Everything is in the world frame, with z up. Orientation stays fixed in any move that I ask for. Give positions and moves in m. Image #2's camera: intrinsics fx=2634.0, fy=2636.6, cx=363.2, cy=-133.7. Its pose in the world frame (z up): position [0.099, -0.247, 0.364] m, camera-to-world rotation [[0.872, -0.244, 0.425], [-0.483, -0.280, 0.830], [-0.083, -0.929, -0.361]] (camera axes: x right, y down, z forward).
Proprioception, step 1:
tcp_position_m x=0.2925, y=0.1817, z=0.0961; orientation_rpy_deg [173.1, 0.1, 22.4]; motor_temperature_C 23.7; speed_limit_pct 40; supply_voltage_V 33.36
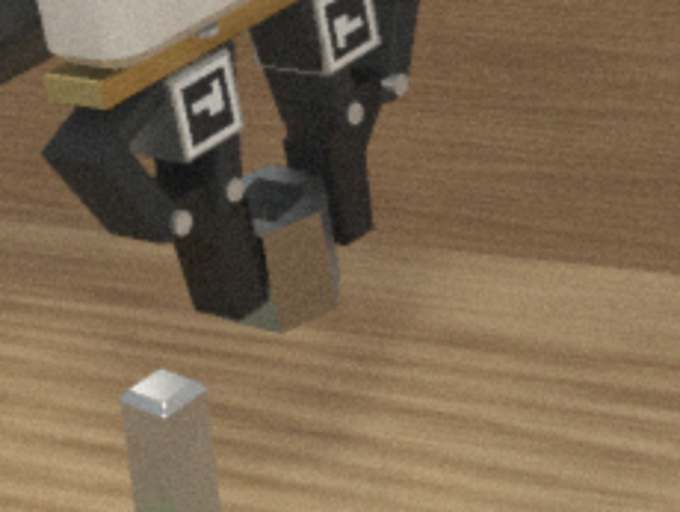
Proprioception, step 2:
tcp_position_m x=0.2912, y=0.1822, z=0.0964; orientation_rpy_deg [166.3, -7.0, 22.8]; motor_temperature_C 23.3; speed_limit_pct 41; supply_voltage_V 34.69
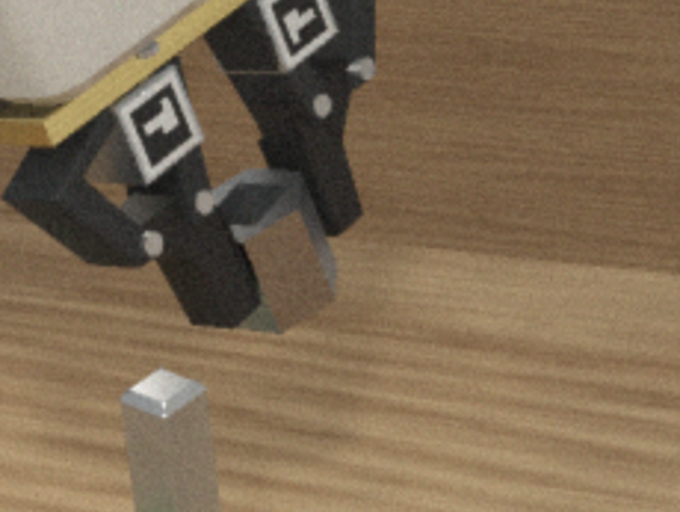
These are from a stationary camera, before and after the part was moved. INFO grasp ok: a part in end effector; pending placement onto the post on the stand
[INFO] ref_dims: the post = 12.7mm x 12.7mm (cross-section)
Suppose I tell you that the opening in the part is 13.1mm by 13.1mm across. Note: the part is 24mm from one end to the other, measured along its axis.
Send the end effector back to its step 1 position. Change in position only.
x=0.0013, y=-0.0005, z=-0.0003
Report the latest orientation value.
[166.3, -7.0, 22.8]
